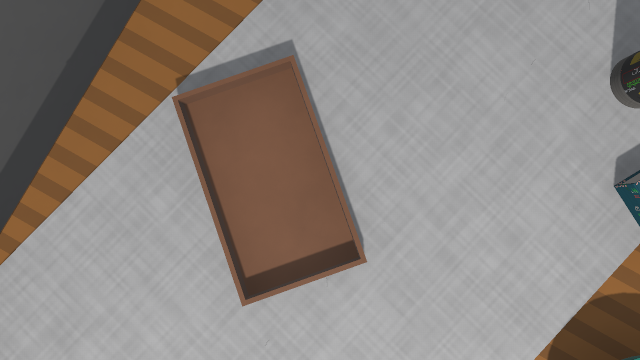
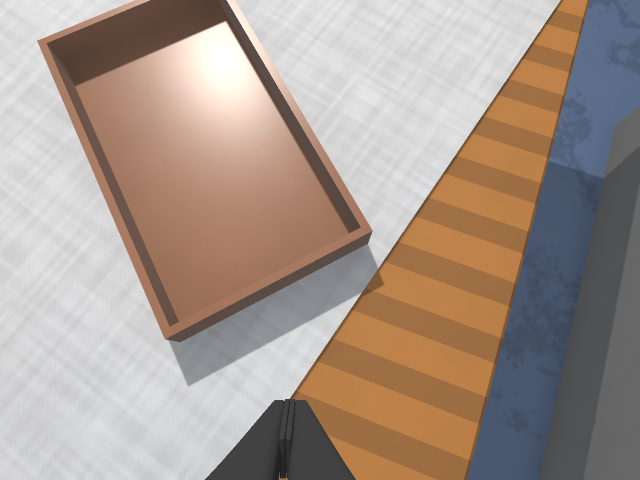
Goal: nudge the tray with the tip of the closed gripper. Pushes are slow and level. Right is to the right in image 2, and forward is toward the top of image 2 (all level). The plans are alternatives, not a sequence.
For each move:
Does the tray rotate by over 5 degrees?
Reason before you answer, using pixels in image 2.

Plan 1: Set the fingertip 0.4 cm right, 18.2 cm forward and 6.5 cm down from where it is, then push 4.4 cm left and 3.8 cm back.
Center of mass: (201, 144)
Path: (312, 58) to (230, 117)
Looking along the push, its line passes 0.1 cm right of the center of mass.
That leaves almost no lever to turn it.
Answer: No

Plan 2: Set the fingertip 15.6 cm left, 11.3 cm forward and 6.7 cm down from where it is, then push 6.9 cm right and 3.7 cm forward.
Center of mass: (201, 144)
Path: (7, 172) to (145, 110)
Looking along the push, its line passes 3.3 cm left of the center of mass.
Pushing on the left turns it clockwise.
Answer: Yes
